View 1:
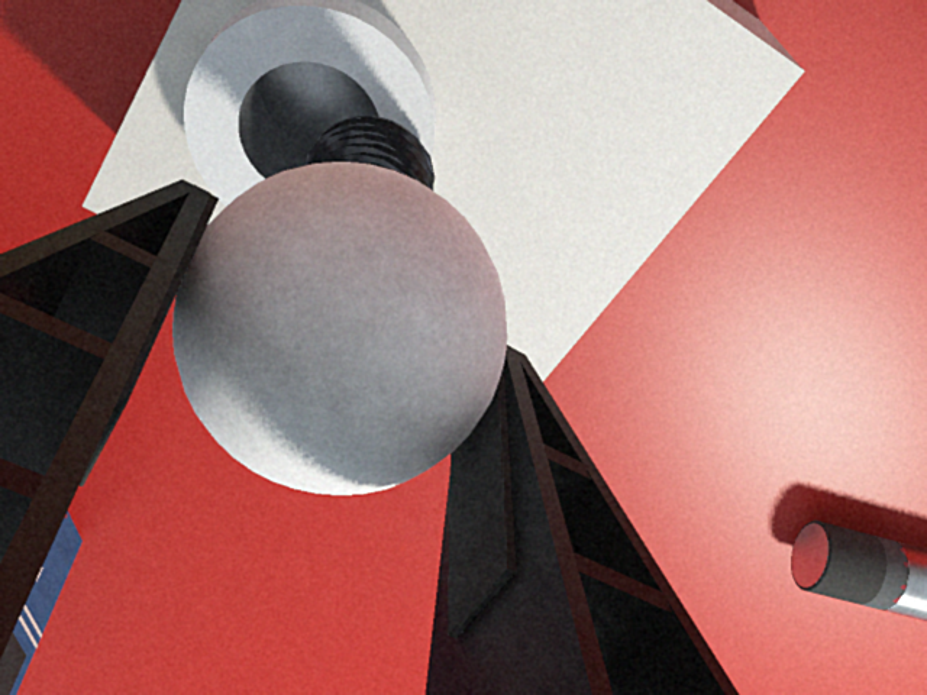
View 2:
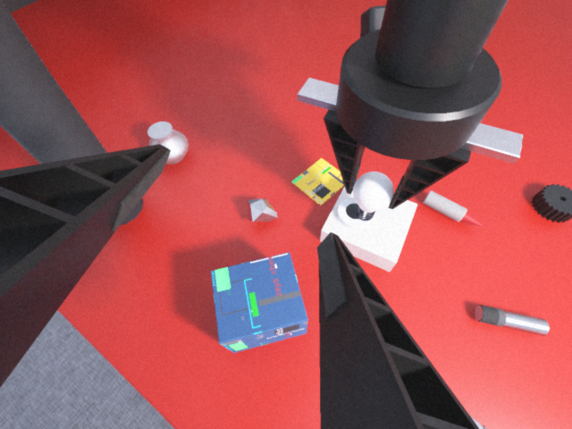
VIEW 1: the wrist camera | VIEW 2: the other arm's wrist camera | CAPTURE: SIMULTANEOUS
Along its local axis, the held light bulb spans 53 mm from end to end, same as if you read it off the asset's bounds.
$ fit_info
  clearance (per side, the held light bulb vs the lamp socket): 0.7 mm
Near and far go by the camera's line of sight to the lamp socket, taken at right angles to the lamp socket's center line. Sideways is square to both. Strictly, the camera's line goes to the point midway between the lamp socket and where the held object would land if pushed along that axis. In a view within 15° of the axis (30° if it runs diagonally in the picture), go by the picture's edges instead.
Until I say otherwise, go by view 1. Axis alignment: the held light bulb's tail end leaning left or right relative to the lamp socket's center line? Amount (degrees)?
0°

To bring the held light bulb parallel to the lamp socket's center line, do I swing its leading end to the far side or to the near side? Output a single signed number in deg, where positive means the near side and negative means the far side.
-1

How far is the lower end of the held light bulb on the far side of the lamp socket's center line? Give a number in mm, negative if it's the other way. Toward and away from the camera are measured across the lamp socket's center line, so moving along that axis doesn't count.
2.7

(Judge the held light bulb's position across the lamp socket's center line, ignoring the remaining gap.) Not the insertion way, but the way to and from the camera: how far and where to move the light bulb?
2.7 mm closer to the camera

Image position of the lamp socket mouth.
[310, 132]

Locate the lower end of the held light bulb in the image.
[370, 174]

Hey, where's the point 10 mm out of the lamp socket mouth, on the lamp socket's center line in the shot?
[300, 163]

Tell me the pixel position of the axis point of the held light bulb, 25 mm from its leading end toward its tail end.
[353, 269]

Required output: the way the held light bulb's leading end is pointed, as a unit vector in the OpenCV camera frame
[0.00, -0.56, 0.83]

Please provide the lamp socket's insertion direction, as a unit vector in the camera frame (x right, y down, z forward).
[0.00, -0.55, 0.84]

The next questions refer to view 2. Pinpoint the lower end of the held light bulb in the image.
[364, 214]

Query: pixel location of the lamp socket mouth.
[355, 211]

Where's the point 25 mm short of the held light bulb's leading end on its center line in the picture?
[370, 199]

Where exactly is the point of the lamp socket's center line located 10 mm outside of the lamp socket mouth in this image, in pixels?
[357, 205]

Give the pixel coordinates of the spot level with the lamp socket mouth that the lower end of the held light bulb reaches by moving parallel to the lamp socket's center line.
[364, 214]

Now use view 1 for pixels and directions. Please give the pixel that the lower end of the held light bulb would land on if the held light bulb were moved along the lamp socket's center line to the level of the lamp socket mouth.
[371, 168]
